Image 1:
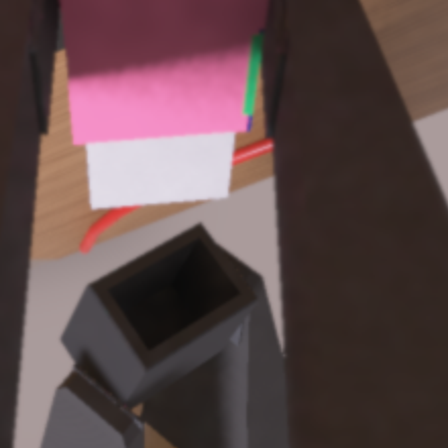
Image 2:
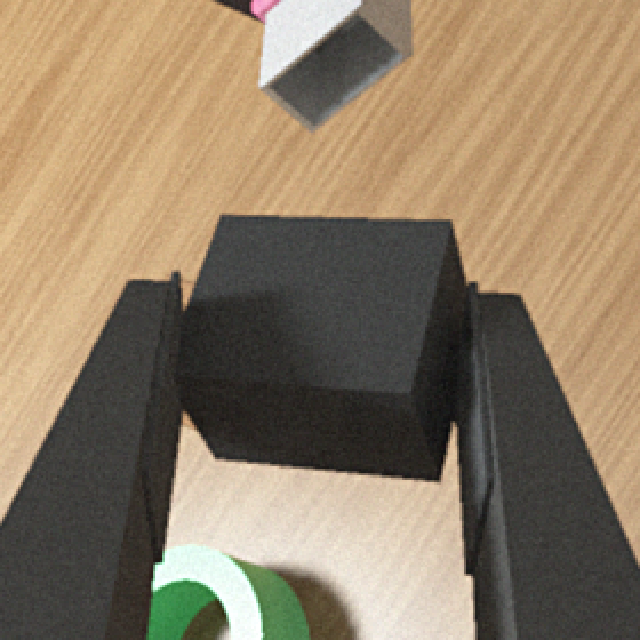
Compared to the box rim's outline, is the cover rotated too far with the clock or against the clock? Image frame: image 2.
with

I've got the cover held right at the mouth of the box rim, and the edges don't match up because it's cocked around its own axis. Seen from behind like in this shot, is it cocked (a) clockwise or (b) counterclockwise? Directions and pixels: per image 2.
a

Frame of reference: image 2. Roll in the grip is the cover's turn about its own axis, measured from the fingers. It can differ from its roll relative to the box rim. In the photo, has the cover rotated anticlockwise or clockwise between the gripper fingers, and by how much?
It has rotated 16° anticlockwise between the fingers.

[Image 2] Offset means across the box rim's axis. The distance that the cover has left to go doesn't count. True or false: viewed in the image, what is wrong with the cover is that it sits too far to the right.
True

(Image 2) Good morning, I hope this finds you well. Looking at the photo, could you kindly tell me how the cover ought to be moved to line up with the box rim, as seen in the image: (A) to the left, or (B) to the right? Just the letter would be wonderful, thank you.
A

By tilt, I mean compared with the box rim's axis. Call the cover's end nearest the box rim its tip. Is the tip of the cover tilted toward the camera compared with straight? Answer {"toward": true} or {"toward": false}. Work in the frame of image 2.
{"toward": true}

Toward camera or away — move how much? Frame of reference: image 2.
2 mm away from the camera.

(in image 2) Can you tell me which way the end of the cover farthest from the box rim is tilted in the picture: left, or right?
Left
